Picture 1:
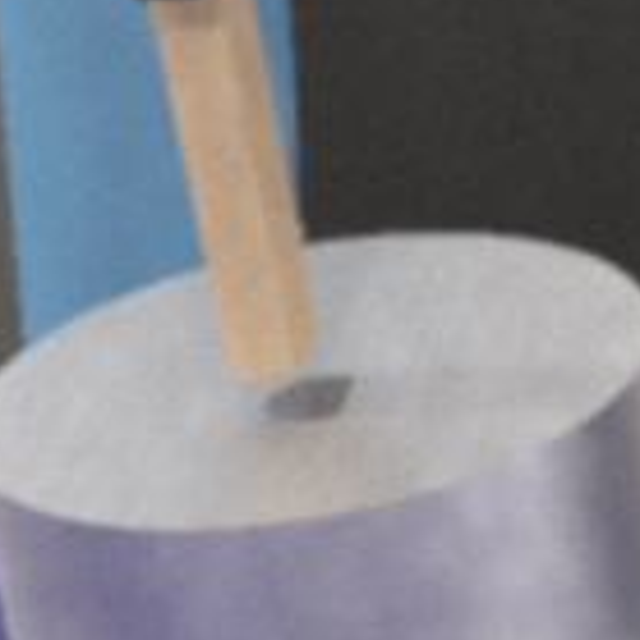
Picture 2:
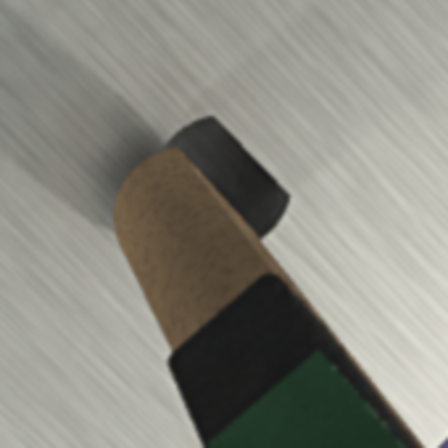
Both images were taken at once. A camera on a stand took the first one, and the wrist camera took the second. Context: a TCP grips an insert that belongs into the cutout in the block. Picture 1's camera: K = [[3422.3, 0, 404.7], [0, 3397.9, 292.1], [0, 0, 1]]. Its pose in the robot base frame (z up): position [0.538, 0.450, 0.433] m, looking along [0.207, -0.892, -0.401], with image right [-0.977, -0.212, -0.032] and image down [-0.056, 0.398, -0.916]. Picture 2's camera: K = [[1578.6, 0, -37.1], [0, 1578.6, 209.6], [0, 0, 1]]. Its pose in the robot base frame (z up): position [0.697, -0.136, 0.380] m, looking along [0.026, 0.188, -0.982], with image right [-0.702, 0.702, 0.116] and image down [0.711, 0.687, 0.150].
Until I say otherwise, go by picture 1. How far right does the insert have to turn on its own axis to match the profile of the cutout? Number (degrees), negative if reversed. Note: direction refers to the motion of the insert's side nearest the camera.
2
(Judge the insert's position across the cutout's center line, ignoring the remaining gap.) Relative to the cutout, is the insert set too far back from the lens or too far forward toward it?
Too far back from the lens, 4.5 mm.
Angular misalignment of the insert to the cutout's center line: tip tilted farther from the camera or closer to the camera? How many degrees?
2° farther
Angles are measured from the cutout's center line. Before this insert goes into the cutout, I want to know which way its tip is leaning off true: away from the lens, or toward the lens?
Away from the lens
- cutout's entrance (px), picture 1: x=317, y=398
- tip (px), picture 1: x=281, y=356
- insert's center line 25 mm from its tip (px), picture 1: x=254, y=227
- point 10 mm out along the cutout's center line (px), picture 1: x=307, y=346
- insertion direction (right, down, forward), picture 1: [0.16, 0.91, 0.37]
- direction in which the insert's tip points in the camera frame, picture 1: [0.17, 0.90, 0.41]
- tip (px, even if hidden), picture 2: x=183, y=214
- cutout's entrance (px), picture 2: x=222, y=184
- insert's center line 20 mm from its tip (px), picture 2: x=215, y=261
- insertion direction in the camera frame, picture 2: [-0.02, -0.24, 0.97]
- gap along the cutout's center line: 7.4 mm
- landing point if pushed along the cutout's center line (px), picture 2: x=175, y=201
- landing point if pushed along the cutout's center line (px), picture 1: x=288, y=393
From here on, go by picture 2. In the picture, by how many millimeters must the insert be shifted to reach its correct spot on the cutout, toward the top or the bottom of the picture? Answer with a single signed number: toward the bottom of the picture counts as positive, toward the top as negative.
-2.3 mm
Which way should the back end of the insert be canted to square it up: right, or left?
It should be canted left.
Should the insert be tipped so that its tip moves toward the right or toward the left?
Its tip should move toward the right.
